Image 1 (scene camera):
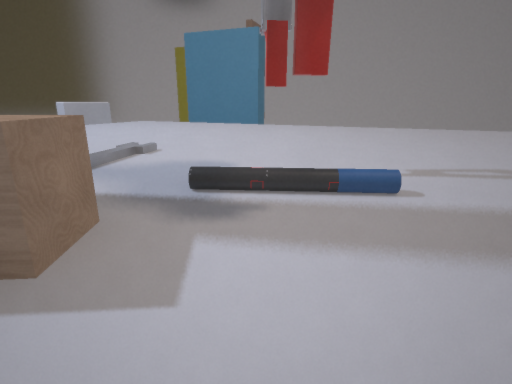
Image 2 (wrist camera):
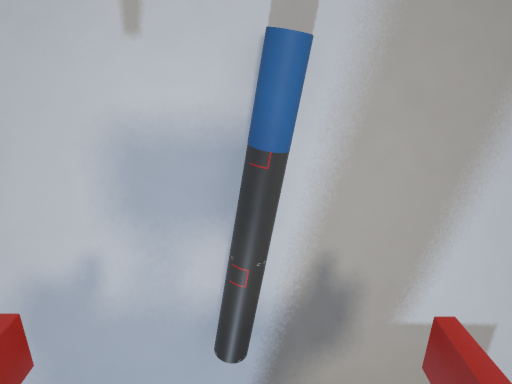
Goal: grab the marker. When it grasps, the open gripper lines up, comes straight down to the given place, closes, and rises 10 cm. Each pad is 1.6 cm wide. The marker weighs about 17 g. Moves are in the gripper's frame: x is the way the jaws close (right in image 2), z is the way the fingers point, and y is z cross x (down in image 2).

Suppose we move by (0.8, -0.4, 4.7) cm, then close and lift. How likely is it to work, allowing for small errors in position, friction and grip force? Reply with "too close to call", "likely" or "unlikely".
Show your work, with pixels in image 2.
Open fingertips: (125, 233) and (394, 236)
Their height above the table: 2.5 cm
Way in: clear.
Between the pads: nothing. They close 0.9 cm short of it.
Answer: unlikely

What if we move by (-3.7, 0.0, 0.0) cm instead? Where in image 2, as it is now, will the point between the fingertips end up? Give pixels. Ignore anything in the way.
(76, 341)

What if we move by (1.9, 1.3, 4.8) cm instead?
(287, 273)

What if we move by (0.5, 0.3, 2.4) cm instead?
(250, 291)
